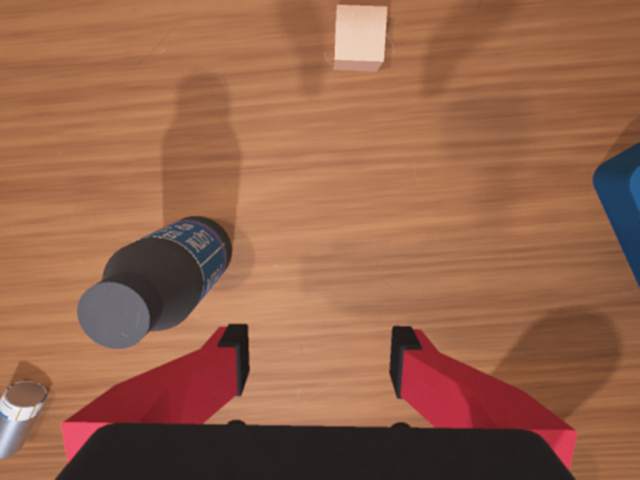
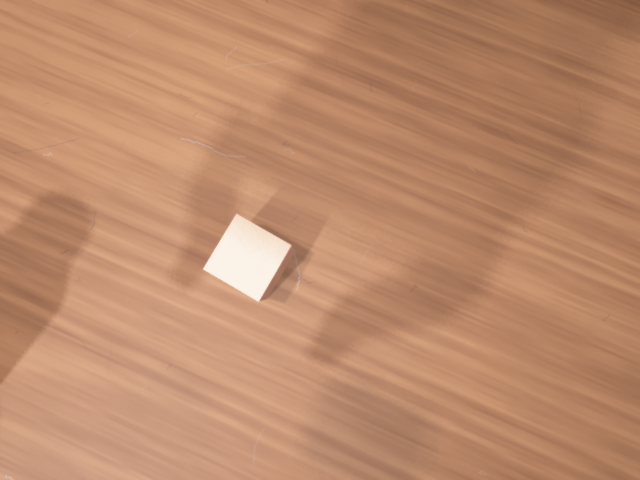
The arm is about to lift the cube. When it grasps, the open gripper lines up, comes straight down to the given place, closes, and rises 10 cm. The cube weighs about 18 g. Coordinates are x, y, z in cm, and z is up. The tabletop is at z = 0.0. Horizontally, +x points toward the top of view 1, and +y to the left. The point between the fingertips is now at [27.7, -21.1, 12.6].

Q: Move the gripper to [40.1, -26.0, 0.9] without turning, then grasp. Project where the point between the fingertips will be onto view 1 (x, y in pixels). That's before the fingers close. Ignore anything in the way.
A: [402, 61]

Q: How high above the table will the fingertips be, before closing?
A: 0.9 cm

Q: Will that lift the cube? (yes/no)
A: no
